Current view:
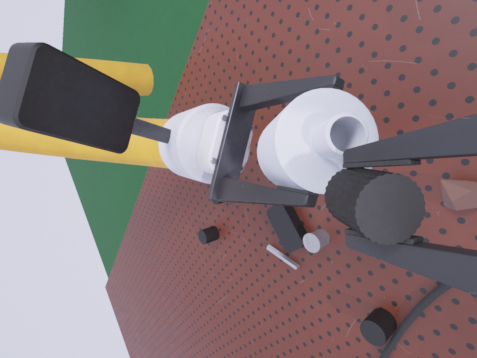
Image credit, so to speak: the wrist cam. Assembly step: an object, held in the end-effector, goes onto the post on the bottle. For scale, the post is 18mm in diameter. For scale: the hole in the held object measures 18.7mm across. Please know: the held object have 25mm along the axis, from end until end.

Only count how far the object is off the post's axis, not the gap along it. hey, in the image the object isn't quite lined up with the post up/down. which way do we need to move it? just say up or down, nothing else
up

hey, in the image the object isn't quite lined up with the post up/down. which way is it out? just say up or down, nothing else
down

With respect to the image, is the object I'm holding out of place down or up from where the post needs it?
down

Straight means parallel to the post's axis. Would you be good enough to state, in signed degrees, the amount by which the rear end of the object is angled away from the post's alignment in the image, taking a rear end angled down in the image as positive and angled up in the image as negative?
+7°
